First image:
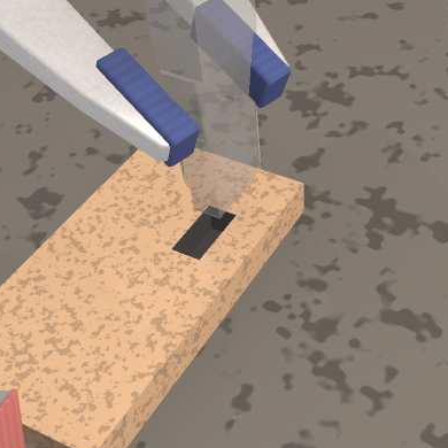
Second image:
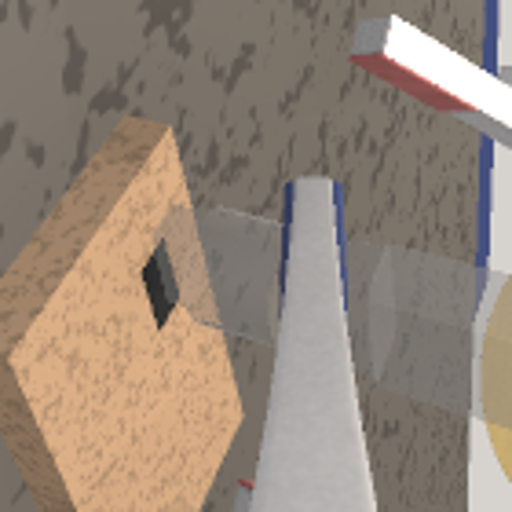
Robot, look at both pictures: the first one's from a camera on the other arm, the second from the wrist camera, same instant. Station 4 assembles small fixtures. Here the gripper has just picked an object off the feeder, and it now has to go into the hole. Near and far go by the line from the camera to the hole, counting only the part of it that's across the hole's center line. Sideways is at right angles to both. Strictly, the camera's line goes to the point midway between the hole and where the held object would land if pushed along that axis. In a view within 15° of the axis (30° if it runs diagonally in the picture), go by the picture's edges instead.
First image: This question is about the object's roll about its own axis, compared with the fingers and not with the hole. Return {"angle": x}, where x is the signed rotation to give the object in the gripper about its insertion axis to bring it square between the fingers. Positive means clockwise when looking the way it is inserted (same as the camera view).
{"angle": 14}
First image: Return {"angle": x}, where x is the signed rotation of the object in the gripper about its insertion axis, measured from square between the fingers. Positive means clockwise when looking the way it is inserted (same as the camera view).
{"angle": -14}
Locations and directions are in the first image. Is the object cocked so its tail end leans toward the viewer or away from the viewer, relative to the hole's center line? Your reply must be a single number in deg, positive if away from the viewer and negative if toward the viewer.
0
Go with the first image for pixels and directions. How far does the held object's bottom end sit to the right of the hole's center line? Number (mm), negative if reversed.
+5
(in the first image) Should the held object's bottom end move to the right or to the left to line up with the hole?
left
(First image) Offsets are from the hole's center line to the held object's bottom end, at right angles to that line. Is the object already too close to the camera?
No
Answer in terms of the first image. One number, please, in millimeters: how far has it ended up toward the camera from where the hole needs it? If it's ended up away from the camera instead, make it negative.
-7 mm
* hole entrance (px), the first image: (204, 231)
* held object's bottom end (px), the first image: (224, 194)
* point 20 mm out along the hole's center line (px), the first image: (192, 153)
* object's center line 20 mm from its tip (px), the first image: (215, 113)
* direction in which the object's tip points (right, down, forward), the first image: [0.03, 0.61, 0.79]
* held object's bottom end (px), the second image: (169, 252)
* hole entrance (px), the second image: (161, 285)
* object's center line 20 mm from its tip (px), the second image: (293, 289)
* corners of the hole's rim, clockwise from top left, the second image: (163, 235), (180, 297), (159, 333), (140, 272)
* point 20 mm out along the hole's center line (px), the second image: (280, 321)
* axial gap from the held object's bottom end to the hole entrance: 3 mm
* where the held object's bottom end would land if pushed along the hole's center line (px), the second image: (150, 247)
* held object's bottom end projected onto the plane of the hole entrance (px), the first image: (226, 206)
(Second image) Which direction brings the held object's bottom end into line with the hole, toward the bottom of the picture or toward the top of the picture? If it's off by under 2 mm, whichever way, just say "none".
down
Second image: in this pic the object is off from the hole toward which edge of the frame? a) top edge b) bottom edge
a
